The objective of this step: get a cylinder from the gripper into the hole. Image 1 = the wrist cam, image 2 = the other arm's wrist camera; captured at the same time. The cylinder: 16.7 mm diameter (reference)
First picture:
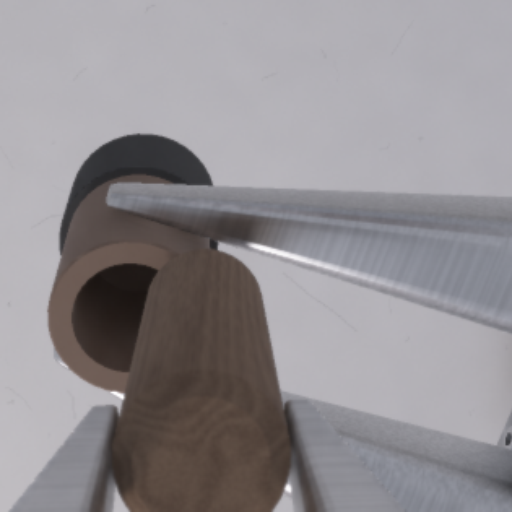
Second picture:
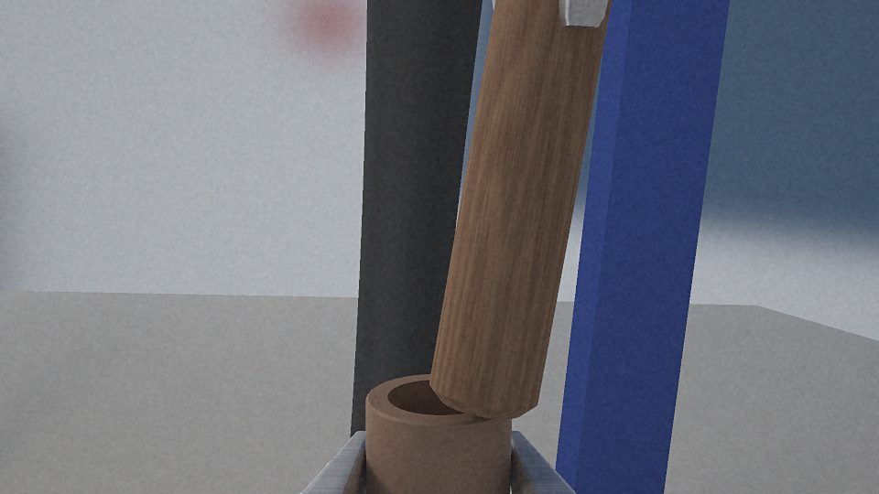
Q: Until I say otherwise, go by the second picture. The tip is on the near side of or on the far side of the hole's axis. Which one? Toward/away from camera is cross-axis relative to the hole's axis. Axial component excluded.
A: Near side
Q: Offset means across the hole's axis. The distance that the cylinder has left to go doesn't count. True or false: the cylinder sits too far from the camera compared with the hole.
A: False
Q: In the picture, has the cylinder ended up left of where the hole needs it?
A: No
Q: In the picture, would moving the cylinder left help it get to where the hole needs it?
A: Yes
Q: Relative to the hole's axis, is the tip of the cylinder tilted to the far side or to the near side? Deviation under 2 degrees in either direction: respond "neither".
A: Near side
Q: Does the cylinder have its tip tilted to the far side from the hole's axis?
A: No
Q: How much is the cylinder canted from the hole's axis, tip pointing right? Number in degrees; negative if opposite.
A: -9
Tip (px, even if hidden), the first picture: [204, 303]
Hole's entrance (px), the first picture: [130, 318]
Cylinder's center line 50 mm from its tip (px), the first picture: [202, 406]
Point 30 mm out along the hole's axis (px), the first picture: [119, 415]
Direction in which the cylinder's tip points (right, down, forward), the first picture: [-0.02, -0.04, 1.00]
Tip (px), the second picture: [481, 404]
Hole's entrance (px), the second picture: [439, 396]
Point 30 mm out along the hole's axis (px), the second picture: [440, 215]
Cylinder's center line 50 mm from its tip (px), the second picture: [539, 76]
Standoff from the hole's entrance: 2.0 mm
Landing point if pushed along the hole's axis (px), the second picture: [480, 417]
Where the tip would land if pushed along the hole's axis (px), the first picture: [204, 298]
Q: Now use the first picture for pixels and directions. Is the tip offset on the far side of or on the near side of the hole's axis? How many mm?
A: Near side, 3.5 mm
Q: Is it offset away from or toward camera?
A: Toward
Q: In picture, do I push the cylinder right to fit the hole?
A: No
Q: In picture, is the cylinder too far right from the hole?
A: Yes
